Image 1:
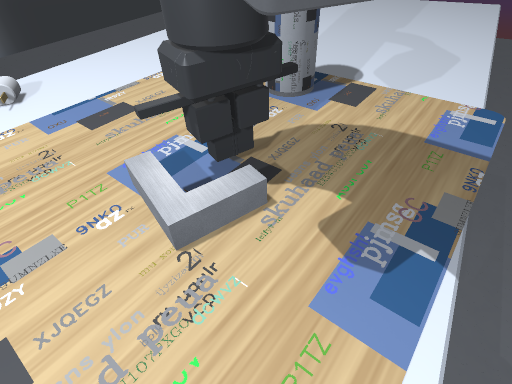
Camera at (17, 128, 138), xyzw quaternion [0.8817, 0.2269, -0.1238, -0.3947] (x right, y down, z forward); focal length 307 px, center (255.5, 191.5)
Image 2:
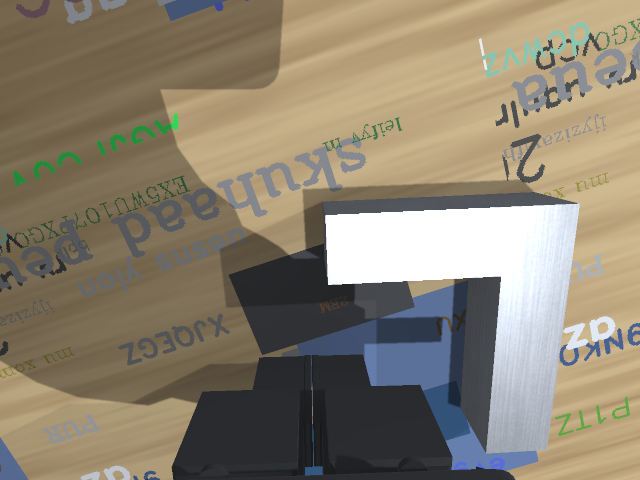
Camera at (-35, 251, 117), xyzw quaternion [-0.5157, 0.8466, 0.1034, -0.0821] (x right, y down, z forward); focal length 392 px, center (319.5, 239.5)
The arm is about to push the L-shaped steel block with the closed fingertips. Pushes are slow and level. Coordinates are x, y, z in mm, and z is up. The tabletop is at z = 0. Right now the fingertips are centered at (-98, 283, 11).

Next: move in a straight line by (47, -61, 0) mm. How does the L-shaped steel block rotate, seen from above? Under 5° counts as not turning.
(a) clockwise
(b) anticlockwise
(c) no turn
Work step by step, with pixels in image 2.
The push goes from (311, 373) to (435, 141).
In image 2, it goes mostly up.
The center of mass is at (472, 291).
The push's line passes left of the center of mass.
Pushing up, left of the center of mass, turns it clockwise.
Answer: a

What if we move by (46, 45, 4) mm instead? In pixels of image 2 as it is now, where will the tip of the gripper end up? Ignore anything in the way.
(92, 323)

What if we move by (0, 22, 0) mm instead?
(250, 402)

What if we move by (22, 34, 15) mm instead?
(159, 397)
